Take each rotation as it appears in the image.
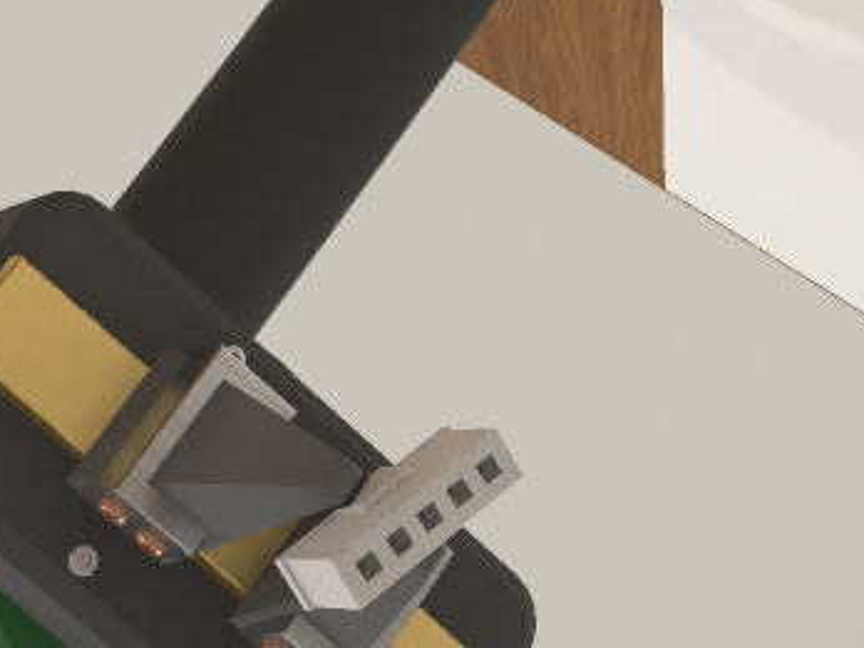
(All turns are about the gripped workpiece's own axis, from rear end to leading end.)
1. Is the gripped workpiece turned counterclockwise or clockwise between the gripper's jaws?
clockwise
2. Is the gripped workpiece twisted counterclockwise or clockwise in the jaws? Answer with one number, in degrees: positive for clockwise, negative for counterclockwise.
17
